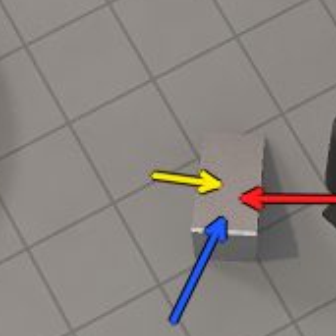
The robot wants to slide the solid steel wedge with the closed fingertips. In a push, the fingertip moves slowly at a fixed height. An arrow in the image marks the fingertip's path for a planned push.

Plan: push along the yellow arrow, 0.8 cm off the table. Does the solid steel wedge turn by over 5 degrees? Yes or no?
Yes
